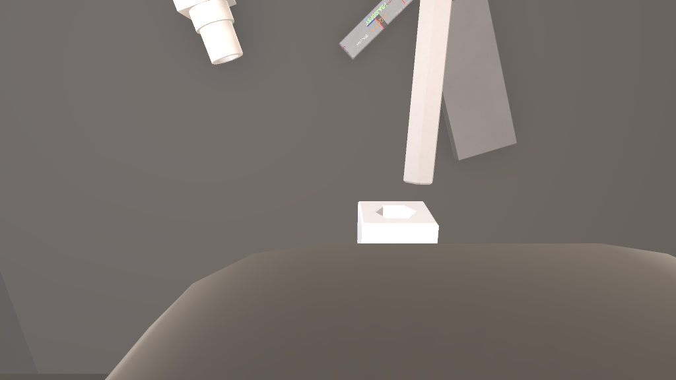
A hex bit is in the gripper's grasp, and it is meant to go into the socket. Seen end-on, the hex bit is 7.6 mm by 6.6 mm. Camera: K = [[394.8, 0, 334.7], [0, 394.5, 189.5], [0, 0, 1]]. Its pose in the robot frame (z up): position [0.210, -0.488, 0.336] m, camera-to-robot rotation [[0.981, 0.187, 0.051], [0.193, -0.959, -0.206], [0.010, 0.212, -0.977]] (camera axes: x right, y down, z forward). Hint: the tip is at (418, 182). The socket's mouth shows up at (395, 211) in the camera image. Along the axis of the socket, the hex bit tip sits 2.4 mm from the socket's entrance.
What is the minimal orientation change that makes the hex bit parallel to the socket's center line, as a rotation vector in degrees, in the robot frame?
[8, 1, 4]
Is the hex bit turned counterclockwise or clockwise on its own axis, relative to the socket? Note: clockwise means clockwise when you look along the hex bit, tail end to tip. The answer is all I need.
counterclockwise
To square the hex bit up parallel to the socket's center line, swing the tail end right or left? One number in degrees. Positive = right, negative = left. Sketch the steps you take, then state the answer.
Tip at (418, 182)
30 mm back along its center line: (431, 51)
If it were straight, that would be at (427, 48)
The difference has a component of 5.0 px right
At about 4.66 px/mm, that's 5.0 / 4.66 = 1.1 mm
Its tail end leans asin(1.1 / 30) = 2° that way, so its tip points left
So: -2
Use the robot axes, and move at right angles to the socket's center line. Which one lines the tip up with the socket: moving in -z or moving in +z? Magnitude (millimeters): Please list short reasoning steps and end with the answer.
Move right ≈ -4.6 mm, along [0.96, 0.17, 0.20]
Move away from the camera ≈ -14.0 mm, along [0.18, 0.13, -0.98]
z: -4.6 × 0.2 + -14.0 × -0.98 = 12.8 mm
So: 12.8 mm +z
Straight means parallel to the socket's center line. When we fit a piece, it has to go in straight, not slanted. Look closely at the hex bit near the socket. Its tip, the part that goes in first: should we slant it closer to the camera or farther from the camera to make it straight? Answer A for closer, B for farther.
B
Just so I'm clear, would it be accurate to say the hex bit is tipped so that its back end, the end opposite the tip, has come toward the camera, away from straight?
No
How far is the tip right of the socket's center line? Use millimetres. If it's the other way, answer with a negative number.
4.6
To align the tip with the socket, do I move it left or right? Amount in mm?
4.6 mm left
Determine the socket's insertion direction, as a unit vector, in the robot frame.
[0.19, -0.98, -0.10]
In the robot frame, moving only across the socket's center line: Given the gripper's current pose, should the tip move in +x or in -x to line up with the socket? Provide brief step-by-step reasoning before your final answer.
Move right ≈ -4.6 mm, along [0.96, 0.17, 0.20]
Move away from the camera ≈ -14.0 mm, along [0.18, 0.13, -0.98]
x: -4.6 × 0.96 + -14.0 × 0.18 = -6.9 mm
So: -x
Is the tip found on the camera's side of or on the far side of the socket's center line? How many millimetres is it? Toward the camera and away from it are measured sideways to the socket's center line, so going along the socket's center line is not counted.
14.0 mm to the far side
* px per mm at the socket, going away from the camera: 1.7
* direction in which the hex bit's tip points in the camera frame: [-0.06, 0.98, 0.17]
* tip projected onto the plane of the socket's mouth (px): (417, 192)
